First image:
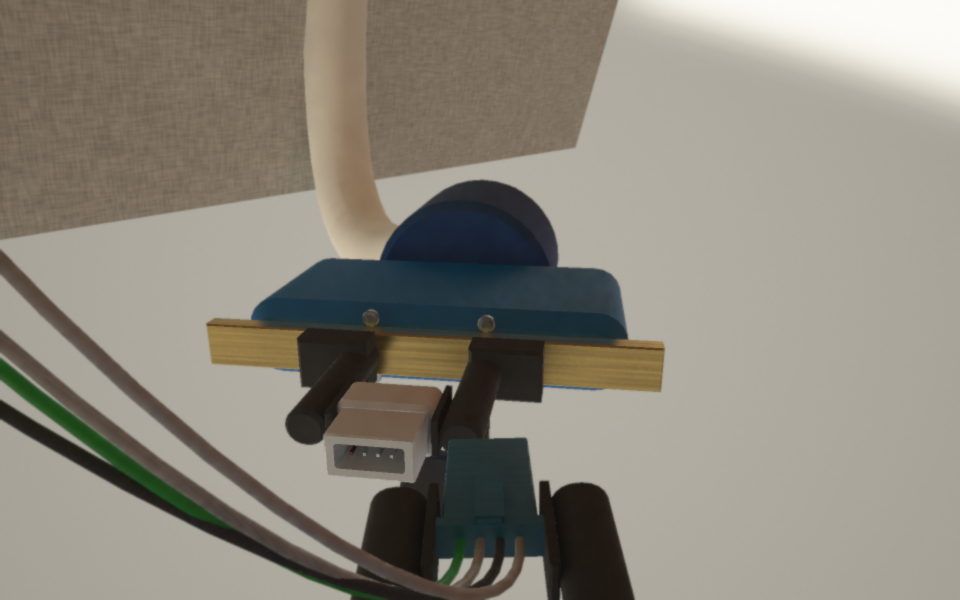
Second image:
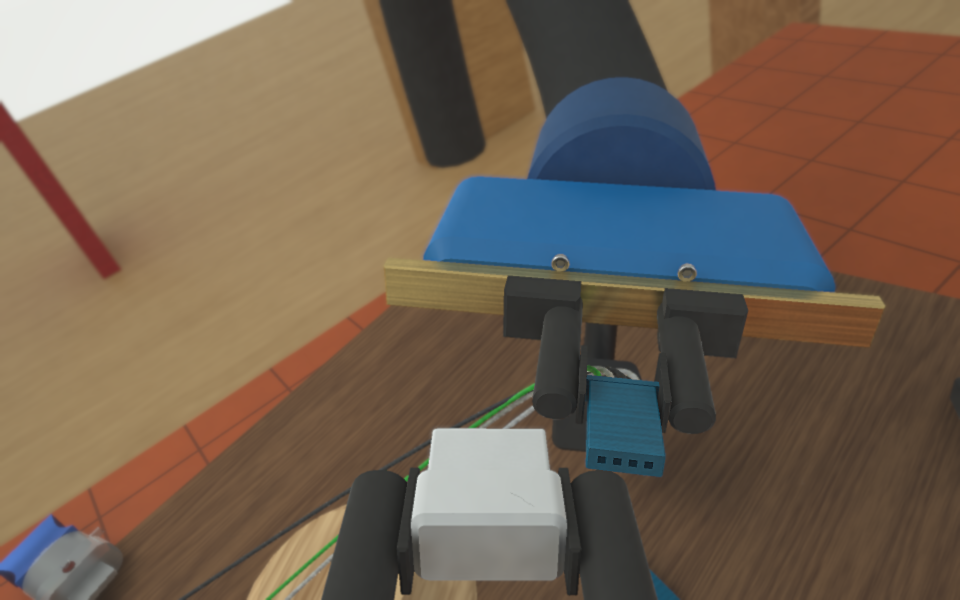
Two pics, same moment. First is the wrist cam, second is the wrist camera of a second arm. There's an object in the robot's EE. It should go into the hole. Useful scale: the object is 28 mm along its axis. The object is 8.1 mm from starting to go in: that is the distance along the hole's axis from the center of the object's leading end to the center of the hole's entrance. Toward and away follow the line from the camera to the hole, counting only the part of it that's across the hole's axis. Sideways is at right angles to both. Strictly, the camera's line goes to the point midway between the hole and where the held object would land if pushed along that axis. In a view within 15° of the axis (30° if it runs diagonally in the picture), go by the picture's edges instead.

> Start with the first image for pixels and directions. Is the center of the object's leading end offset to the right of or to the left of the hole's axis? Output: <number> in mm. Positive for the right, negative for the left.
21.5
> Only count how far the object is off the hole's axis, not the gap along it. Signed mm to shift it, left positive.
21.5 mm
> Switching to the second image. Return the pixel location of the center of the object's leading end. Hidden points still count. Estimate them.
[625, 462]
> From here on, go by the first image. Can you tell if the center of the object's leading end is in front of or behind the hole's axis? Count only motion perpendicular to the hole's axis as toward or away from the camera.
in front
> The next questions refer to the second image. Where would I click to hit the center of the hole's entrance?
[489, 451]
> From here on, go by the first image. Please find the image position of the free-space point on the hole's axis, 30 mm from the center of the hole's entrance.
[316, 552]
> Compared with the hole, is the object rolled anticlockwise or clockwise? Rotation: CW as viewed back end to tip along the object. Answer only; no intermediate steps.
anticlockwise
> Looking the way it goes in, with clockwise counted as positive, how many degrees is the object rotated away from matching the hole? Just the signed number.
-2
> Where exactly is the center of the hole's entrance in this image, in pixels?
[369, 458]
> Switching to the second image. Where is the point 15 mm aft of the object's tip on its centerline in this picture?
[622, 419]
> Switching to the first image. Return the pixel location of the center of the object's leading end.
[488, 450]
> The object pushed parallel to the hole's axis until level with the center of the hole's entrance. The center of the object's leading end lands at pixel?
[493, 429]
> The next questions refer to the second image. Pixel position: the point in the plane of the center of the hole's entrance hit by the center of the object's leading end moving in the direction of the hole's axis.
[633, 491]
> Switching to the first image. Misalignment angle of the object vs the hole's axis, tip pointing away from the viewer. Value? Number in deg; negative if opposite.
5
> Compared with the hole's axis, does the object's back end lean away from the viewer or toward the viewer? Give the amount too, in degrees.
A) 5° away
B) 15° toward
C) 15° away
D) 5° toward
D
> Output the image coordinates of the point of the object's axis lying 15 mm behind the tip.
[489, 494]
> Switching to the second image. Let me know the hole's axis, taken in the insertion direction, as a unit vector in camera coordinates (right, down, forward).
[-0.01, 0.43, -0.90]
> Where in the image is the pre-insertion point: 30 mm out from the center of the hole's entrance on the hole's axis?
[489, 364]
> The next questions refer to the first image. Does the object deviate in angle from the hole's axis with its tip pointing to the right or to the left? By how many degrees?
7° left
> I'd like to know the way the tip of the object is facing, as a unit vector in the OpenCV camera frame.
[0.00, -0.29, 0.96]
